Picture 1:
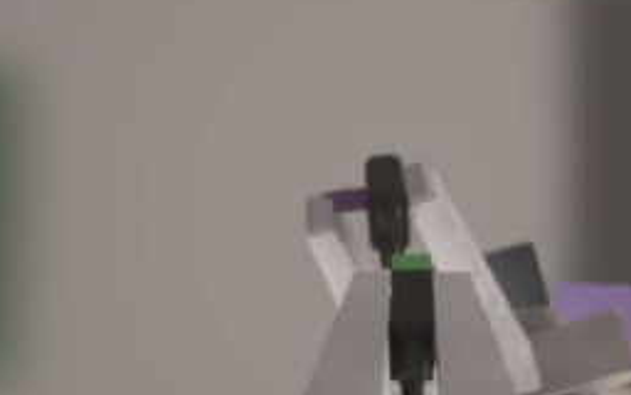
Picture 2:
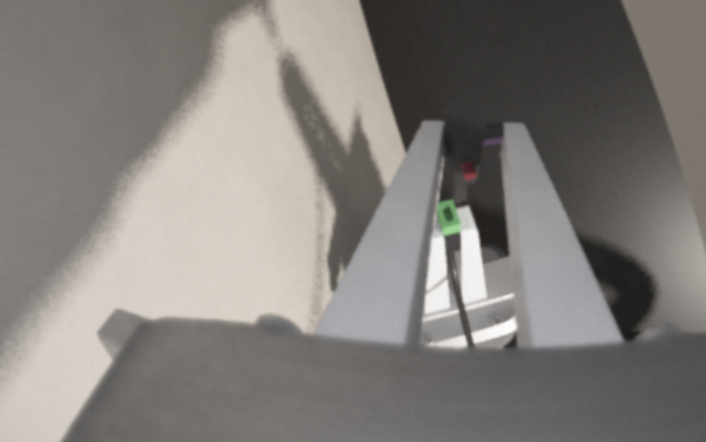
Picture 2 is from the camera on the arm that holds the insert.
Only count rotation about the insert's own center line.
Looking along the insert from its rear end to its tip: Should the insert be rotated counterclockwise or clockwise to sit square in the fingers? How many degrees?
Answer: 15° clockwise

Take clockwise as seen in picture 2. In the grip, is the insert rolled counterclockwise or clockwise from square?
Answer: counterclockwise

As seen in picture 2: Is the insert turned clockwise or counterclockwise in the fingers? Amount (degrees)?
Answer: 15° counterclockwise

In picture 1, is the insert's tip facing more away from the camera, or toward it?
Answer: toward
